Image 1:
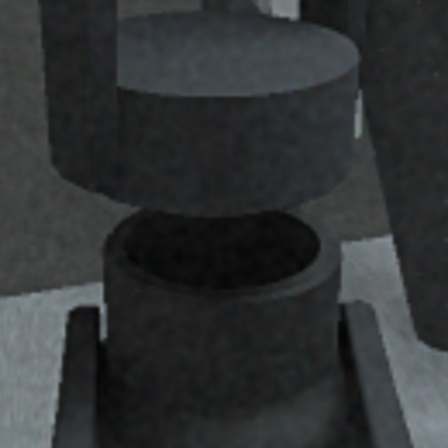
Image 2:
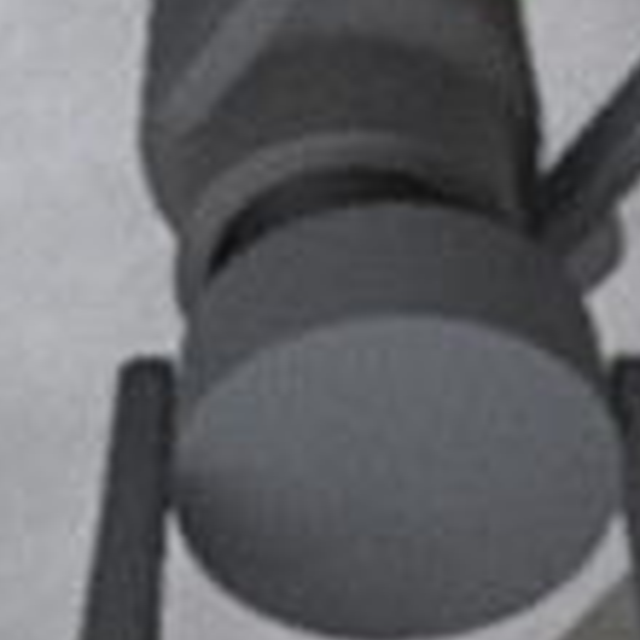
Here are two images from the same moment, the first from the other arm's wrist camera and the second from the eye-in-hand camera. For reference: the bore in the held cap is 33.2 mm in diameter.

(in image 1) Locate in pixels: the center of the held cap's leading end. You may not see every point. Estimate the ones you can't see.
(209, 157)
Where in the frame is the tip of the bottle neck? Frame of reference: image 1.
(222, 242)
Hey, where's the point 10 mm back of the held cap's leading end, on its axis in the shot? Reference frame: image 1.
(210, 84)
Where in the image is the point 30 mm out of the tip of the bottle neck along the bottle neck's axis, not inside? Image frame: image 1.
(224, 28)
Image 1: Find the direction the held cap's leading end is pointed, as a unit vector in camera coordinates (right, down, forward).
[0.00, 0.91, 0.42]
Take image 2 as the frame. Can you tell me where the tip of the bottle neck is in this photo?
(350, 283)
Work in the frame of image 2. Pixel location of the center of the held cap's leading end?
(389, 373)
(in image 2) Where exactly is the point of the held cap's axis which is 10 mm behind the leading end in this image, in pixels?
(394, 453)
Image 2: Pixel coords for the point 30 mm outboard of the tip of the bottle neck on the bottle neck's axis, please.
(364, 516)
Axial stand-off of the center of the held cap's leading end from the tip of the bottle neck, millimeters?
13.4 mm
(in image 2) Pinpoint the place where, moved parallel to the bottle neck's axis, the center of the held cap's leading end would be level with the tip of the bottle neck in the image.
(382, 277)
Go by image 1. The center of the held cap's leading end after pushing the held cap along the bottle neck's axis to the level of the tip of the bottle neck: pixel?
(209, 249)
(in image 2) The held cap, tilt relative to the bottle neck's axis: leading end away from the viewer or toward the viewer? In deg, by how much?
0.0 degrees
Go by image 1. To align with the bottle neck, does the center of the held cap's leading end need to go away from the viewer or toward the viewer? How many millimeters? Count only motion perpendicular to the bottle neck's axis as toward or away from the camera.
Away, 2.4 mm
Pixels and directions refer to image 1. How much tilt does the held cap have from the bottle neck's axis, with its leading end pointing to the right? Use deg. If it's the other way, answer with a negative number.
-0.4
